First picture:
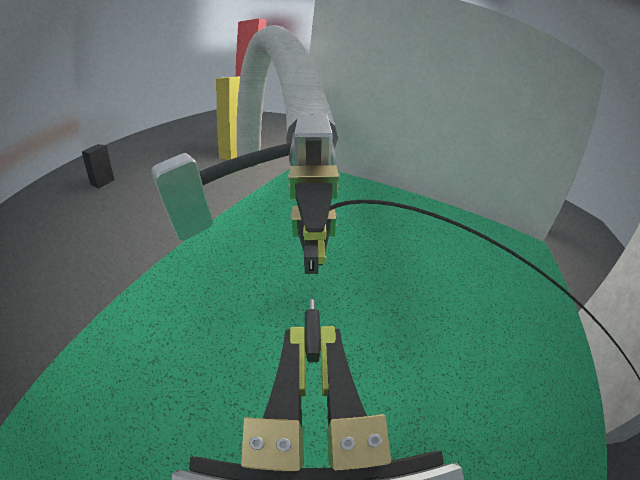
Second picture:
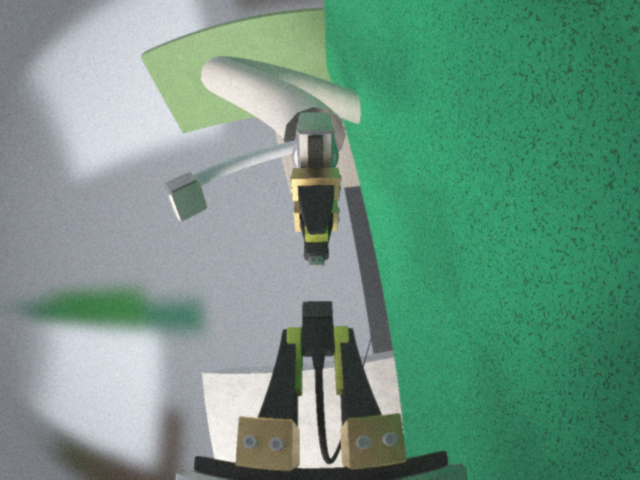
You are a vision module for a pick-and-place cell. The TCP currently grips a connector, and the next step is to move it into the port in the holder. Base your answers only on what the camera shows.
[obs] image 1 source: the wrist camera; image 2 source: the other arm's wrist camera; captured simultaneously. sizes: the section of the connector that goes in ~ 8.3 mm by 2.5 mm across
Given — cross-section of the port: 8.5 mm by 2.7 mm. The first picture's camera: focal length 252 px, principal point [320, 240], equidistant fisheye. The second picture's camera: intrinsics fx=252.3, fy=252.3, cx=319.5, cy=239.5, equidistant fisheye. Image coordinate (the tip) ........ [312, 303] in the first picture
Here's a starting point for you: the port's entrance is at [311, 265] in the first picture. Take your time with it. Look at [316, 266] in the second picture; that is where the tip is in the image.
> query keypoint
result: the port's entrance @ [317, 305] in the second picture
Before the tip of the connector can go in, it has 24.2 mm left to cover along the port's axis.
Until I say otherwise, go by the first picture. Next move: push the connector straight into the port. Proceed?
Yes. It's lined up and straight, so guide it straight in.
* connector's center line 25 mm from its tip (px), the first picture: [313, 353]
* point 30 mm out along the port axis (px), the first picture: [312, 314]
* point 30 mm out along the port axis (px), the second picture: [316, 258]
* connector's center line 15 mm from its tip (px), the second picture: [316, 246]
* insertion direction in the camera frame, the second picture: [0.02, 0.66, -0.75]
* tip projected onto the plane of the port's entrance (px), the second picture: [317, 305]
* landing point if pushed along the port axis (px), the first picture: [311, 265]
